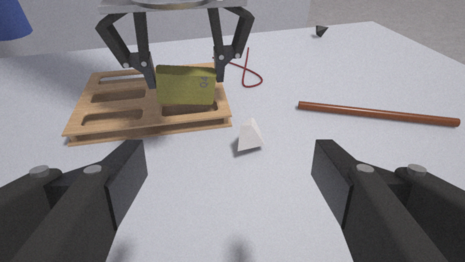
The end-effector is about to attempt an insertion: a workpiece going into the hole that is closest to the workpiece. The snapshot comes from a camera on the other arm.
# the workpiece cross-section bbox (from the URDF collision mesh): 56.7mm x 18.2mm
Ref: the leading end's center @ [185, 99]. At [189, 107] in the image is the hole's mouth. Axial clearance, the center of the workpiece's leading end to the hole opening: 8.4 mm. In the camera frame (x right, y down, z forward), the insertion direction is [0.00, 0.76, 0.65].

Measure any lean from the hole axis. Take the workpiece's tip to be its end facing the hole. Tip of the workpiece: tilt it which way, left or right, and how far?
9° to the right

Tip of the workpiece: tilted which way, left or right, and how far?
9° to the left

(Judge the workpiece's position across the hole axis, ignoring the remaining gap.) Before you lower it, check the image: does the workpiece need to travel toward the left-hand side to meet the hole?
No

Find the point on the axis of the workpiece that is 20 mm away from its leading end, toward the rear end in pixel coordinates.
[186, 82]

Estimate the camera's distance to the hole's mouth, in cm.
27.0 cm

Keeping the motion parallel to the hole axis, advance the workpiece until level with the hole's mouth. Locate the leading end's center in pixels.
[186, 105]

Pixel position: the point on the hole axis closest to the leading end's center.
[188, 100]
